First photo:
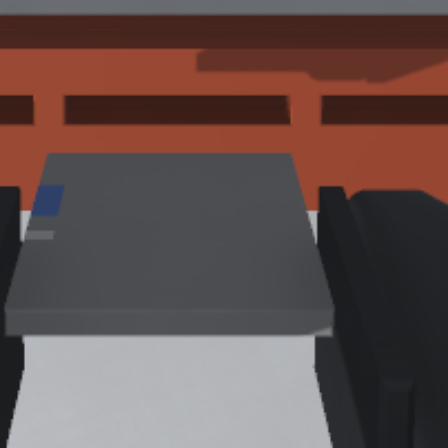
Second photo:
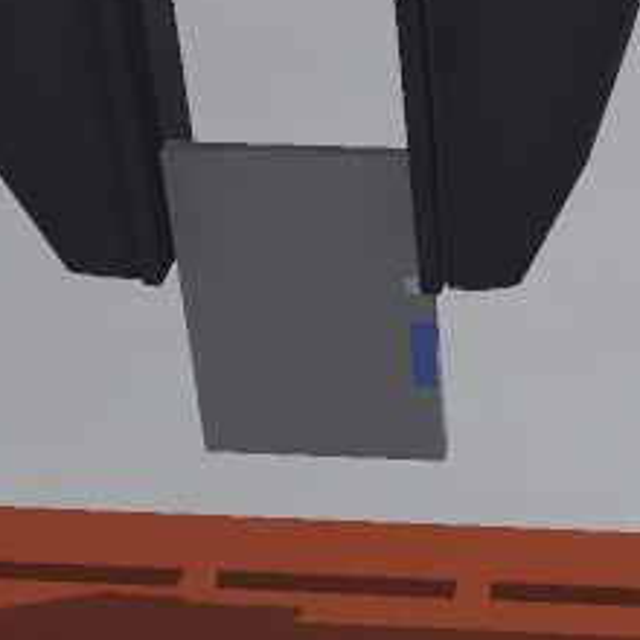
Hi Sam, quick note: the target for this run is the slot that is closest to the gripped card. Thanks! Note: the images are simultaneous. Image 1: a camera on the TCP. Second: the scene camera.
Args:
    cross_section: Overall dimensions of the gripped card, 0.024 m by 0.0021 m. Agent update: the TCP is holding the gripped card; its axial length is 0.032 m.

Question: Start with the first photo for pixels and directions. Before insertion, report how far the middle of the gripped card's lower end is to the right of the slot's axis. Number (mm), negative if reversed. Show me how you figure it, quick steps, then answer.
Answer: Leading end at (169, 162), slot at (178, 110)
Gap along the axis ≈ 15.5 mm
Pushed straight in, it lands at (169, 112)
Its miss has a component of 8.8 px to the left
Scale that way ≈ 8.97 px/mm
Offset = 8.8 / 8.97 = 1.0 mm
Answer: -1.0
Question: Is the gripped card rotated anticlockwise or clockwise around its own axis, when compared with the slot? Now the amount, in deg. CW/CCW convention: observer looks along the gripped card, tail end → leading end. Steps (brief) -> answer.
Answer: Across its leading end, its midline runs from (47, 162) to (290, 162)
Matched to the slot, that would run from (47, 162) to (290, 162)
So it's rolled about 0°
Answer: 0°
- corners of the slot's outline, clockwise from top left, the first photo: (64, 95), (291, 95), (290, 124), (65, 124)
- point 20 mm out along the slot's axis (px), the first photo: (179, 177)
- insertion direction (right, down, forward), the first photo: [0.00, -0.17, 0.99]
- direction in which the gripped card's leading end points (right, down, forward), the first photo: [0.00, -0.17, 0.99]
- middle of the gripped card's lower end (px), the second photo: (327, 452)
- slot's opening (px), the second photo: (333, 583)
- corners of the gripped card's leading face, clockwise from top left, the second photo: (210, 441), (448, 451), (445, 462), (205, 452)
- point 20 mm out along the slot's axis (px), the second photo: (312, 413)
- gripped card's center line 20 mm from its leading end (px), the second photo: (305, 268)
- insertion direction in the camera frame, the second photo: [0.01, 0.77, 0.64]
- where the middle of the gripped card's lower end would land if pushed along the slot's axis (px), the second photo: (342, 582)
